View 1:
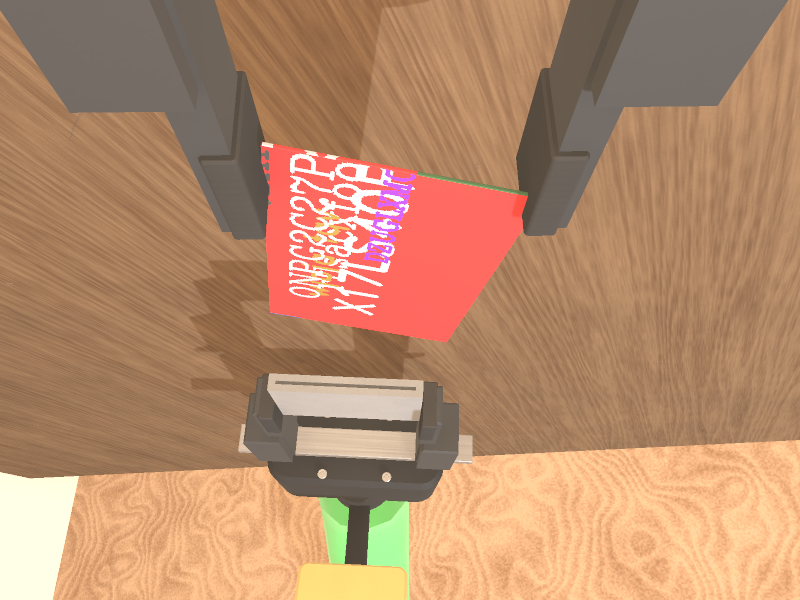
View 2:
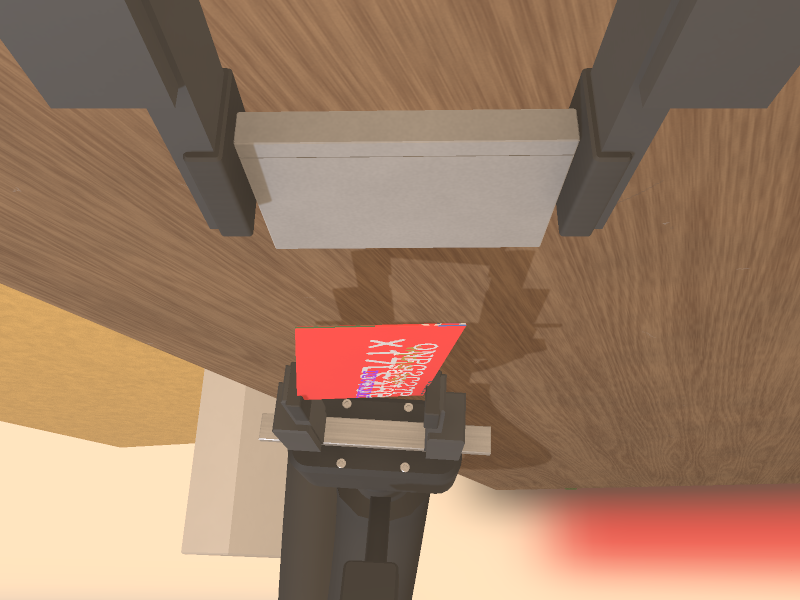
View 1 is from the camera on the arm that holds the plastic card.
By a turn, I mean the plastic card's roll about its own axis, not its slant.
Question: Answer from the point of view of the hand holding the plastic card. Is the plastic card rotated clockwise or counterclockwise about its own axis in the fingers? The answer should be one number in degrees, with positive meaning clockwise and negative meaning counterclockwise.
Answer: 8
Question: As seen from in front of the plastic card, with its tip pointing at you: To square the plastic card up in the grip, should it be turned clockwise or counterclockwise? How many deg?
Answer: clockwise, 8 degrees
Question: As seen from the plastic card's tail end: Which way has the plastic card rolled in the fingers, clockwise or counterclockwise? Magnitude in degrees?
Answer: clockwise, 8 degrees
